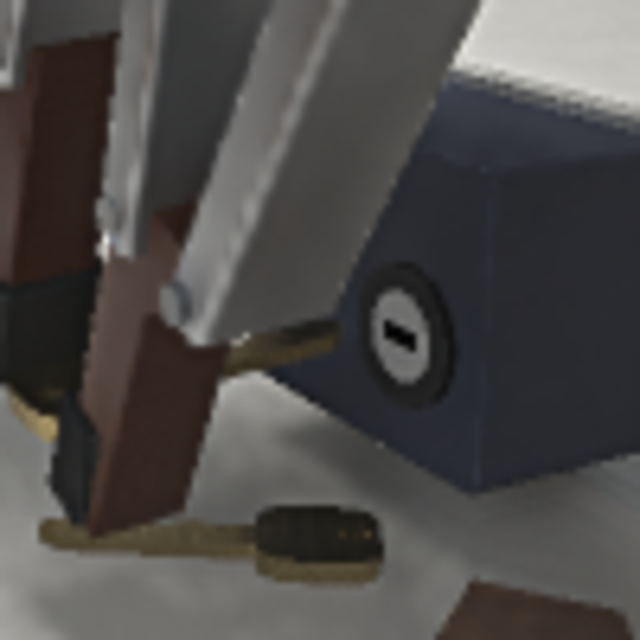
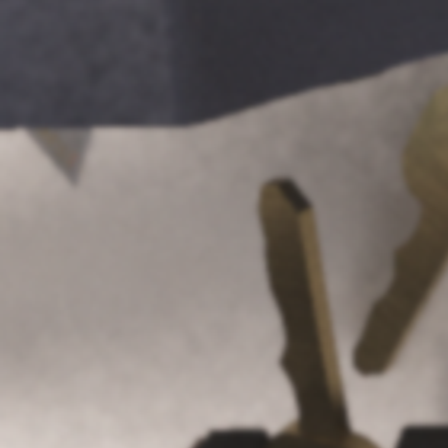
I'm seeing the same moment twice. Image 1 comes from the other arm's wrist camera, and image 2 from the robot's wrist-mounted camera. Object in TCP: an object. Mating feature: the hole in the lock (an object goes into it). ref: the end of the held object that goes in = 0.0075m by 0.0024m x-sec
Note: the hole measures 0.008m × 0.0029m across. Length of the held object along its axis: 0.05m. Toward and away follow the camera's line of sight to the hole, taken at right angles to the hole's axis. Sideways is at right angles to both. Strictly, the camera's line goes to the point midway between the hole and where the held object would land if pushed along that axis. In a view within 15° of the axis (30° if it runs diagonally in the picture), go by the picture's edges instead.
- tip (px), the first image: [336, 329]
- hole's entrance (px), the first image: [400, 336]
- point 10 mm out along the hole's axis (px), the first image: [344, 347]
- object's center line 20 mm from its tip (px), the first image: [217, 361]
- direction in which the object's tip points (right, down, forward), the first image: [0.89, -0.20, 0.40]
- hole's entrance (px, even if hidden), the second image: [289, 77]
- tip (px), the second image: [276, 181]
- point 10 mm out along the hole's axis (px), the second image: [297, 168]
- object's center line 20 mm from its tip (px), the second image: [305, 346]
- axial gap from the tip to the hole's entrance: 10.8 mm
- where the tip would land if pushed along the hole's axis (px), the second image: [265, 82]
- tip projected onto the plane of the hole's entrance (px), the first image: [397, 318]
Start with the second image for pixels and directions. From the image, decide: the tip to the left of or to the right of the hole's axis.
left
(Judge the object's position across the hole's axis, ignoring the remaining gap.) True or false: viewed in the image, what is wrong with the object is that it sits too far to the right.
False
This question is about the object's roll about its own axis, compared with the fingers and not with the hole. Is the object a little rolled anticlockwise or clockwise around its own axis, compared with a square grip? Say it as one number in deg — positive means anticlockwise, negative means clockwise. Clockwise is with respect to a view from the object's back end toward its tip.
24
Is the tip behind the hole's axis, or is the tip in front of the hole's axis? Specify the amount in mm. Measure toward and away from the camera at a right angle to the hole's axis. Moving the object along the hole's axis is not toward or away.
in front, 1.1 mm
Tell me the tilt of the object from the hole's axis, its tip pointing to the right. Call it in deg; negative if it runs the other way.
-2
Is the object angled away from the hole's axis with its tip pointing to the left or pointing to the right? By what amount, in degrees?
left, 2°
